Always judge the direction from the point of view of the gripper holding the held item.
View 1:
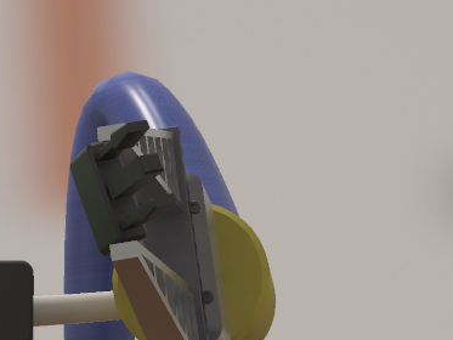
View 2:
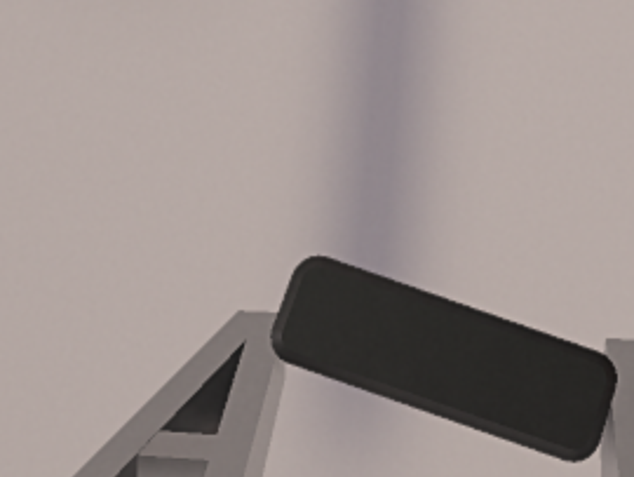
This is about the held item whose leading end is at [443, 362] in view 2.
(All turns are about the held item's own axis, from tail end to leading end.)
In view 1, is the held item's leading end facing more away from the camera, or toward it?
Toward

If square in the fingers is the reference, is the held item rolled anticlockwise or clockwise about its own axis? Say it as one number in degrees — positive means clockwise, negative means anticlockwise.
14
